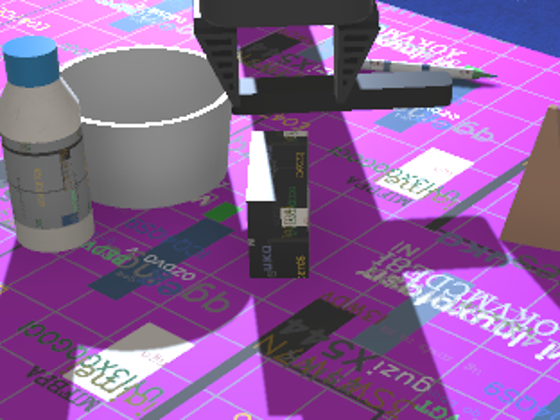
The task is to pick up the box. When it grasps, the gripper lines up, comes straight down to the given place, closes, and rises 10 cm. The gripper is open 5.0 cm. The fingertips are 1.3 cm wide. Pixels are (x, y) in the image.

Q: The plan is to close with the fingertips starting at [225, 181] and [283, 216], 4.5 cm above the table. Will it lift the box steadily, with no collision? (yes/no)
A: no
